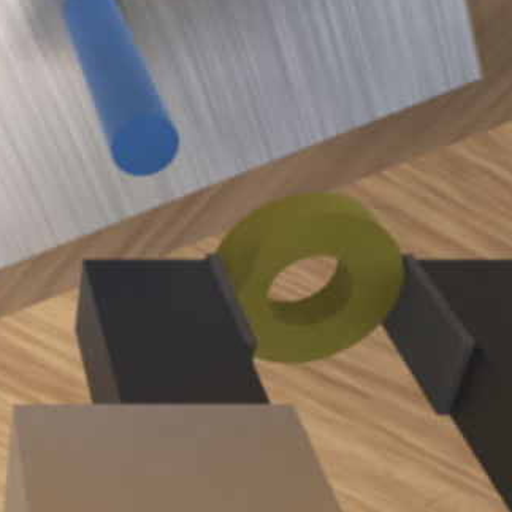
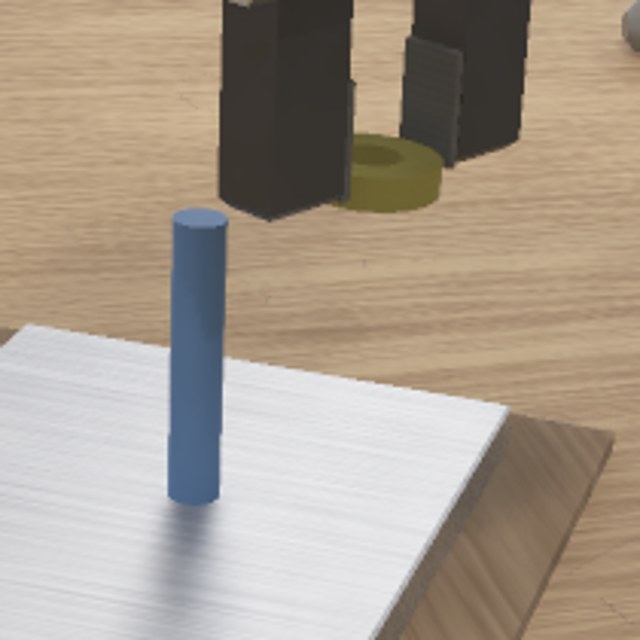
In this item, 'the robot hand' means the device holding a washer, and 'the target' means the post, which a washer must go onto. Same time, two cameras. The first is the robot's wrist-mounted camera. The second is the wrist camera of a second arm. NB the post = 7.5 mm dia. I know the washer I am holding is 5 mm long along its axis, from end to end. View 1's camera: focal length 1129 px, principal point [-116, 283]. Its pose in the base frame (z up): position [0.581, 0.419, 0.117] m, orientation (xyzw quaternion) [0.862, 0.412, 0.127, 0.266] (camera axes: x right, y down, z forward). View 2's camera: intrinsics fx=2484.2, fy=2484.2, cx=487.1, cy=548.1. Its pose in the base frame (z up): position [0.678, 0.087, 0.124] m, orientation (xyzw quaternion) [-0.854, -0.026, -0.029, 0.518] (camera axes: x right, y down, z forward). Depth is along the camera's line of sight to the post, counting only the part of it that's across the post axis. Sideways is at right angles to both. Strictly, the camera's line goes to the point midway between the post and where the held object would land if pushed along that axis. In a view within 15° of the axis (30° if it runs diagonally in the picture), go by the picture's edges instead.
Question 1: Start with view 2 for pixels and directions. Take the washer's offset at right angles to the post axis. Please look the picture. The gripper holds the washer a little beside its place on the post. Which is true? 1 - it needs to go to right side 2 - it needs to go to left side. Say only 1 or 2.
2

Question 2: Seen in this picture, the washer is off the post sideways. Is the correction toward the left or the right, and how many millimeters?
Toward the left, 22.3 mm

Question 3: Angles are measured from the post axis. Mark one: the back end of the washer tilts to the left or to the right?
right

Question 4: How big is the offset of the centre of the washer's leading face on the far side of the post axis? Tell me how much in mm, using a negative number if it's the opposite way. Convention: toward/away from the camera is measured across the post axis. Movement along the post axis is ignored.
4.1

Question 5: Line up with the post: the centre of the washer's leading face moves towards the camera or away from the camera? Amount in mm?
towards, 4.1 mm

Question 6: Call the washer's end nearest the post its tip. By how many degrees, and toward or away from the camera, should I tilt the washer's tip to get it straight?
2 degrees, away from the camera.

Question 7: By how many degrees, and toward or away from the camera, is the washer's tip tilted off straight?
2 degrees, toward the camera.
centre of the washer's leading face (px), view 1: [295, 267]
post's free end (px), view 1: [145, 146]
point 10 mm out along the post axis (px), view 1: [163, 191]
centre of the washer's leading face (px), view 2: [366, 189]
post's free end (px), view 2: [200, 217]
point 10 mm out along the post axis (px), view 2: [201, 146]
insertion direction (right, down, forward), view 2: [-0.08, 0.88, 0.46]
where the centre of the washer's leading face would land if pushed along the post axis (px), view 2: [364, 215]
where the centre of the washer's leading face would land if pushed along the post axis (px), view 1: [285, 249]

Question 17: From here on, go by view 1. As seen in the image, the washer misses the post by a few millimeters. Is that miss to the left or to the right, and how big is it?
To the right, 8.9 mm

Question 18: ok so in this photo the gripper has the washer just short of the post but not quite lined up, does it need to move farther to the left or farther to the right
farther to the left
